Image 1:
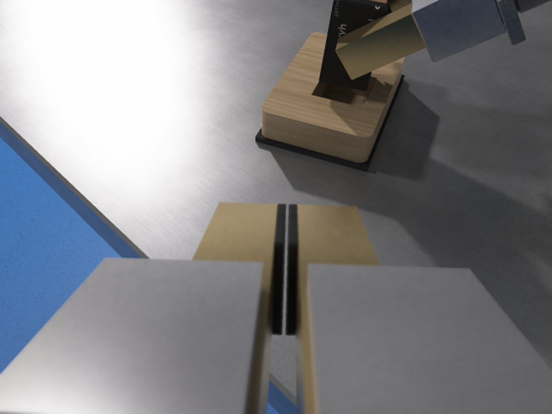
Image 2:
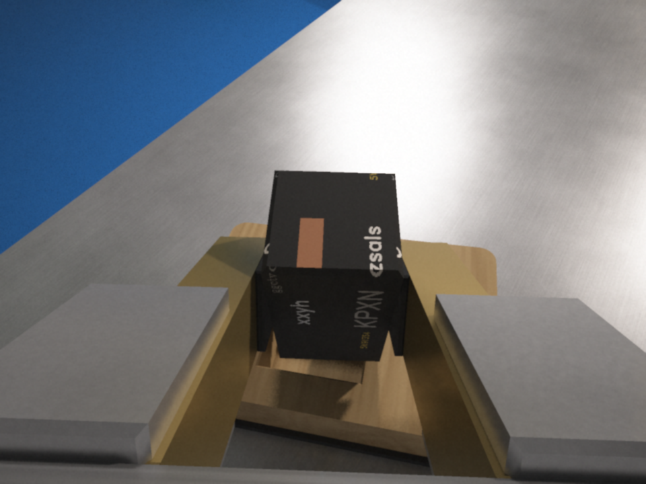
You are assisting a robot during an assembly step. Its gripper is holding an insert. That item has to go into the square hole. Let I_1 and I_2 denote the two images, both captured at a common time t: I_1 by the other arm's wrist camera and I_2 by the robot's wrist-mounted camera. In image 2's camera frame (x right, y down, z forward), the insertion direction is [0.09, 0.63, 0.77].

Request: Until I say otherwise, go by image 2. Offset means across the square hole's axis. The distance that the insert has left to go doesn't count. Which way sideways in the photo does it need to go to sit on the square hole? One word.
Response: left
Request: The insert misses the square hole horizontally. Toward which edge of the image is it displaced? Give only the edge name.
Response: right
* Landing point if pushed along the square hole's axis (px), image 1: [343, 82]
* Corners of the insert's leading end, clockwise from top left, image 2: [291, 277], [372, 280], [375, 359], [284, 355]
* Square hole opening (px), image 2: [319, 326]
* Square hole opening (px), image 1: [344, 86]
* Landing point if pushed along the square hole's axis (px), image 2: [331, 323]
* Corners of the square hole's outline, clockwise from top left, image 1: [328, 67], [376, 78], [363, 107], [312, 94]
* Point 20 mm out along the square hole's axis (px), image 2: [312, 292]
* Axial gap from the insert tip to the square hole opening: 5 mm
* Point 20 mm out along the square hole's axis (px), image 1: [348, 57]
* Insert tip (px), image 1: [344, 75]
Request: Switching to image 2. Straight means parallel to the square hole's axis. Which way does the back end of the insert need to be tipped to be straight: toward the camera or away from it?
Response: The back end needs to be tipped away from the camera.
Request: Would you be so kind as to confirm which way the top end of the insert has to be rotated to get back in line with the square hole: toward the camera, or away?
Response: Away
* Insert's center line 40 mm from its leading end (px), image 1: [358, 12]
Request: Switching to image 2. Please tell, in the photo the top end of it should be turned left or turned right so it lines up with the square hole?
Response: left
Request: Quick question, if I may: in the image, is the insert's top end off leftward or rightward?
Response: It is off 4.1° rightward.
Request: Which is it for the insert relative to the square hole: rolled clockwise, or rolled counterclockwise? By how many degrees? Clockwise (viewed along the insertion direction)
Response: Counterclockwise, 9.9°
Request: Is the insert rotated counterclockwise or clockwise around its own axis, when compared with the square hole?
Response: Counterclockwise
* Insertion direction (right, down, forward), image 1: [-0.01, 0.67, 0.75]
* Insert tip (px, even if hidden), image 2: [330, 316]
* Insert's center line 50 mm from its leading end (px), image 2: [333, 218]
